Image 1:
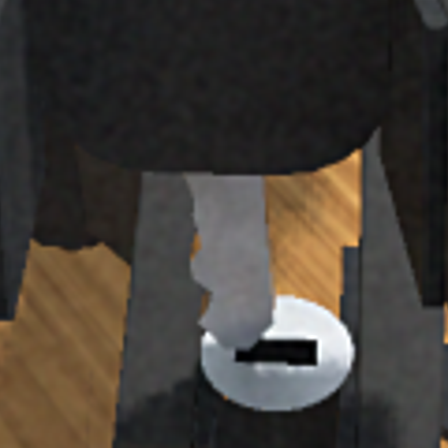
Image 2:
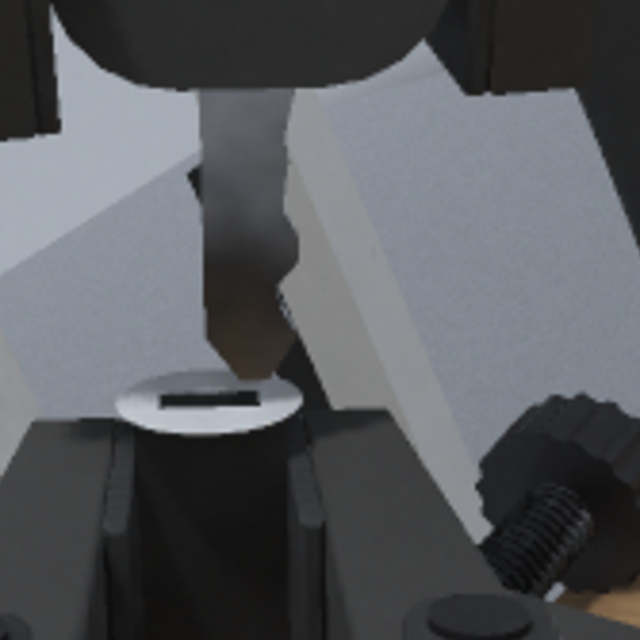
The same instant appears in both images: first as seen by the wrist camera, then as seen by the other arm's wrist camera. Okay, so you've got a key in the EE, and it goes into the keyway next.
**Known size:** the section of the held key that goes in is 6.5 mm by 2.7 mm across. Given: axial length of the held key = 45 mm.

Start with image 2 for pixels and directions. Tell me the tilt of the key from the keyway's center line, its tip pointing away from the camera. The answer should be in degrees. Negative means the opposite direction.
-2
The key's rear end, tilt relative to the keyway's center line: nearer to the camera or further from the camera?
further
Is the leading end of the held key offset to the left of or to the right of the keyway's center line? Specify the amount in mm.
right, 3.1 mm
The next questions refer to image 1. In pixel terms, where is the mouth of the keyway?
[276, 351]
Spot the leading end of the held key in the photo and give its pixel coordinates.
[237, 336]
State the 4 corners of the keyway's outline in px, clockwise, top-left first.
[237, 336], [318, 339], [316, 366], [234, 363]
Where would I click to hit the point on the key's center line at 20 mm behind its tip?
[219, 149]
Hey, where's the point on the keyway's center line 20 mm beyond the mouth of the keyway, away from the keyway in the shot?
[266, 160]
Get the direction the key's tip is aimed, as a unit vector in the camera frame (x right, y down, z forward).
[0.09, 0.86, 0.50]
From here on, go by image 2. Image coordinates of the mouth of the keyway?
[208, 400]
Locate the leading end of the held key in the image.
[254, 374]
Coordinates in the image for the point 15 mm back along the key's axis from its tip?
[251, 151]
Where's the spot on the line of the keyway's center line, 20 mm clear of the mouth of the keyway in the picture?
[197, 103]
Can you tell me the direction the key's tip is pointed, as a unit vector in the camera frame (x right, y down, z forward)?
[0.03, 0.96, 0.28]
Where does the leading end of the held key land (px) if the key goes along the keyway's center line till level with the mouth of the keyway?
[255, 397]
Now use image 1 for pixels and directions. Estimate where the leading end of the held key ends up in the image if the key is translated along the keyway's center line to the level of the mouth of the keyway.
[238, 351]
